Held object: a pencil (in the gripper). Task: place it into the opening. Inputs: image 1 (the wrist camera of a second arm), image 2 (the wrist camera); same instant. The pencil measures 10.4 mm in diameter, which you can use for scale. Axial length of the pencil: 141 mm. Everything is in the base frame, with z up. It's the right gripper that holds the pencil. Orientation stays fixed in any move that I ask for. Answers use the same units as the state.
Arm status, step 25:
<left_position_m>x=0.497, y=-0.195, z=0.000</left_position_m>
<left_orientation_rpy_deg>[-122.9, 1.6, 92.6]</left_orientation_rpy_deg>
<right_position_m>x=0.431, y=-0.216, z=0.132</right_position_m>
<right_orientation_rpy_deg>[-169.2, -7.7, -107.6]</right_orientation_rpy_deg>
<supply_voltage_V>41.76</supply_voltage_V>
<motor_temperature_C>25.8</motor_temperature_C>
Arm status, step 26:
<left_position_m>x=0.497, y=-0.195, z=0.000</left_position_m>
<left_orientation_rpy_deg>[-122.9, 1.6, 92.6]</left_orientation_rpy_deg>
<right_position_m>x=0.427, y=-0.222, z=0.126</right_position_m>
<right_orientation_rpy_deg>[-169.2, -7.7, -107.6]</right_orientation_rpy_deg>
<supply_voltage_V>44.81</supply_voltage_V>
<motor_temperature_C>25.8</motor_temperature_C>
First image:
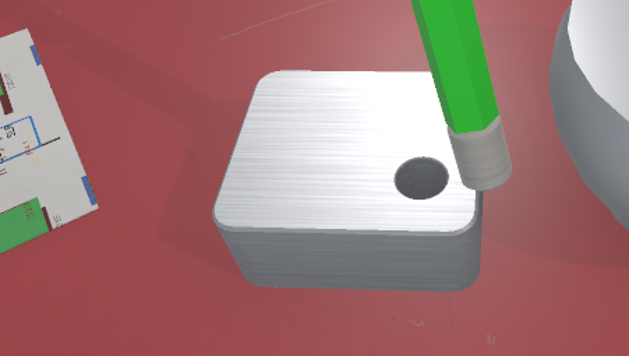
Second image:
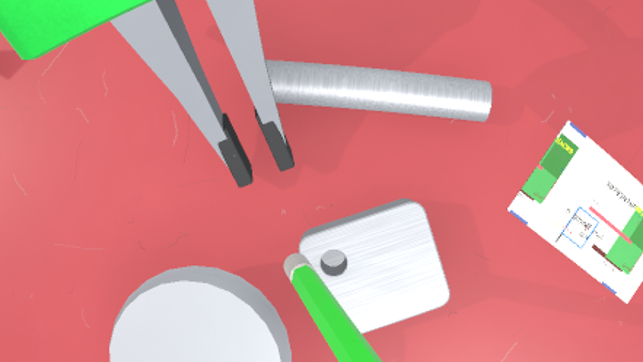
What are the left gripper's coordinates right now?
x=0.497, y=-0.195, z=0.000
